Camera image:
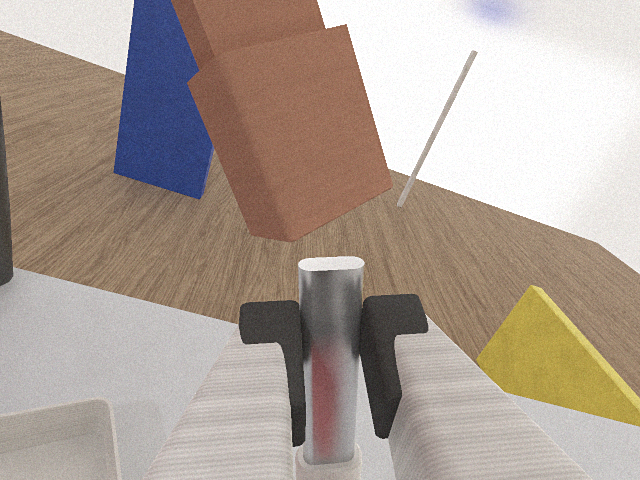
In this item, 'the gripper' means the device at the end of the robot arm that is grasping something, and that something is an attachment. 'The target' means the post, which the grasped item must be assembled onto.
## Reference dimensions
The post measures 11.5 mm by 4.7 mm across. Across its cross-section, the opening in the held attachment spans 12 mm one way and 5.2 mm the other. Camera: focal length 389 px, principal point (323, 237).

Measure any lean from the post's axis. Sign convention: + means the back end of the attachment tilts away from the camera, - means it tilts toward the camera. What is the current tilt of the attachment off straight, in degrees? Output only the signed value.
+6
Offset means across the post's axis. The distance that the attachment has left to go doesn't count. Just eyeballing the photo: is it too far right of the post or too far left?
It's too far left.
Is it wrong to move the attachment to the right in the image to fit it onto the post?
No
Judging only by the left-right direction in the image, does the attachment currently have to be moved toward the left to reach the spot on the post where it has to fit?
No
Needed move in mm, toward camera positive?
-1.9 mm
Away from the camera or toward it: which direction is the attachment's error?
Toward the camera.
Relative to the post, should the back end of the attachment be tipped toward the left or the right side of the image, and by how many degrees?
Toward the right side, 19 degrees
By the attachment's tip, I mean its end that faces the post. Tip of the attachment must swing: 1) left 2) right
1
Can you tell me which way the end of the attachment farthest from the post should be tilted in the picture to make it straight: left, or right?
Right
